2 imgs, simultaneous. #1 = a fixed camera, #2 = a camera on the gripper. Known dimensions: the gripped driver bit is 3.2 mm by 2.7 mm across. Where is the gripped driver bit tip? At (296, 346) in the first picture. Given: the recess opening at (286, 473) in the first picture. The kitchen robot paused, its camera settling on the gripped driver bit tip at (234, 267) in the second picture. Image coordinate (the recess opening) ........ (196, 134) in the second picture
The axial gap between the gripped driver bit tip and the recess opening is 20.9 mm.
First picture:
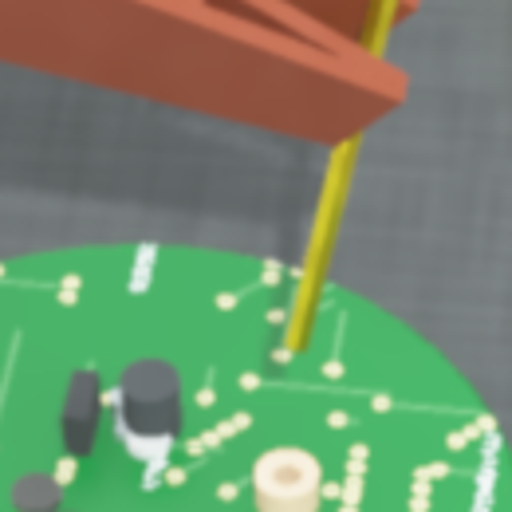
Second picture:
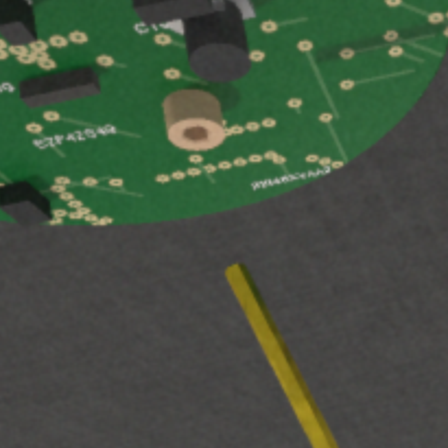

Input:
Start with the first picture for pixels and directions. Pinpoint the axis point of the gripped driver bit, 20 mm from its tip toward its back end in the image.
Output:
(331, 205)
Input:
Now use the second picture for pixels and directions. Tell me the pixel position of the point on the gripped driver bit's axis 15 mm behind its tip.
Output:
(282, 361)
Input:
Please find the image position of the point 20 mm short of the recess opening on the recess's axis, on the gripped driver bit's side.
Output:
(217, 259)
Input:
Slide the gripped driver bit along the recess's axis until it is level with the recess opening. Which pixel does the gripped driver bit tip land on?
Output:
(211, 137)
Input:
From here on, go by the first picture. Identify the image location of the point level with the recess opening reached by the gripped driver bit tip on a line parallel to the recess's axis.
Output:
(300, 464)
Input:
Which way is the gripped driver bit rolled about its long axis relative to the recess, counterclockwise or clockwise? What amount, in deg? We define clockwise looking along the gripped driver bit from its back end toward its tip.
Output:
Hard to tell from this view: probably between 18° clockwise and 13° counterclockwise. I'd look again from closer, or from another side.
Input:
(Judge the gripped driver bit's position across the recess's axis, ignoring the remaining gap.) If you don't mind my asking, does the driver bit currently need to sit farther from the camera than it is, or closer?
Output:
closer
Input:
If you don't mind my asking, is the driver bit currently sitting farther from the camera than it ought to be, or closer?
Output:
farther
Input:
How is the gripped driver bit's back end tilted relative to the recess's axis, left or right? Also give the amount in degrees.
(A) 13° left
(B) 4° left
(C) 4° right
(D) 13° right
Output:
D
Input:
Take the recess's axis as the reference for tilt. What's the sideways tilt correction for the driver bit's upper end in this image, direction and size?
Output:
Left, 13°
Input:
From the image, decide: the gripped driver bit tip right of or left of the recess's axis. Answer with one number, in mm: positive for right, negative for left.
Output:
1.7
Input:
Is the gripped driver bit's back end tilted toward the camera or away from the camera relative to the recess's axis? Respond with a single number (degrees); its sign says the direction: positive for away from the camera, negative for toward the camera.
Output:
12
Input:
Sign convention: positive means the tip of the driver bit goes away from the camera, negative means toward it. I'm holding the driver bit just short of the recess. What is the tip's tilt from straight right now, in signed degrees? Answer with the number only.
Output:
-12
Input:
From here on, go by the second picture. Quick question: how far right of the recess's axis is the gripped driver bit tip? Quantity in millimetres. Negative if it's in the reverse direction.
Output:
2.0
